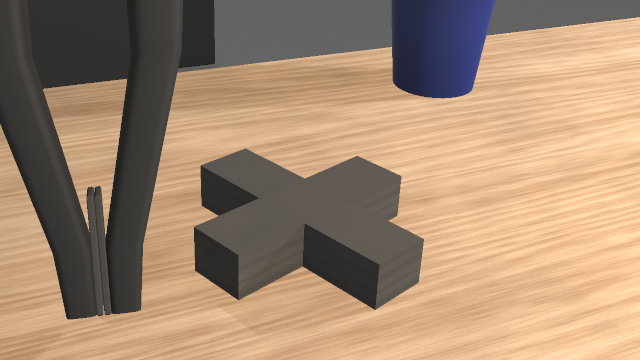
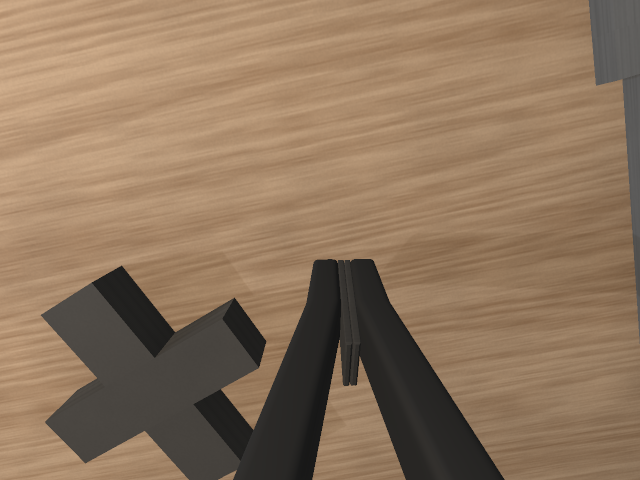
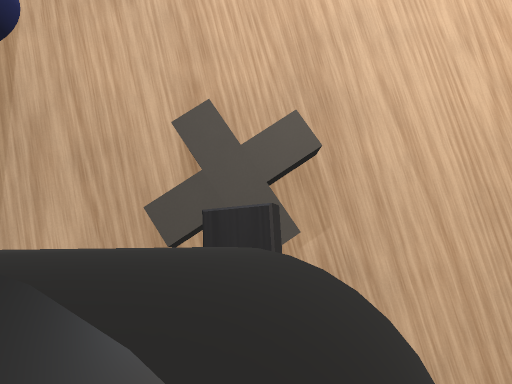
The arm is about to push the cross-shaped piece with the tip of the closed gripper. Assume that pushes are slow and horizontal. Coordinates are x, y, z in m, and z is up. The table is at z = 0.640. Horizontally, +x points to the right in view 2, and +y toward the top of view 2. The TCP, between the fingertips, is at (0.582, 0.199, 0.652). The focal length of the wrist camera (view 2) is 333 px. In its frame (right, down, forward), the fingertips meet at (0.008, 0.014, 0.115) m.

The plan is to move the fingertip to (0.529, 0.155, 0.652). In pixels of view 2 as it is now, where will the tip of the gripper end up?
(199, 391)

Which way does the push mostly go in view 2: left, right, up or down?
left

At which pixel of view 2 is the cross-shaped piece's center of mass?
(160, 379)

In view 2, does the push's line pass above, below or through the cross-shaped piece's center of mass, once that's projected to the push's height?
Below it

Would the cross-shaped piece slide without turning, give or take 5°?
No.
